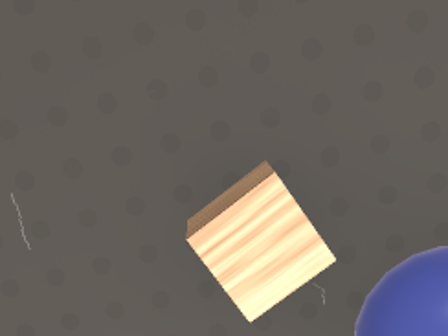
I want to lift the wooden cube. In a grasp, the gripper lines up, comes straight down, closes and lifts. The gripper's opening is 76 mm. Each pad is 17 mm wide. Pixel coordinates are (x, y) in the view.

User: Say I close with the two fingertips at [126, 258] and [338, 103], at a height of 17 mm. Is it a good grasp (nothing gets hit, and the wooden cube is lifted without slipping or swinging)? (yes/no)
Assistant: yes
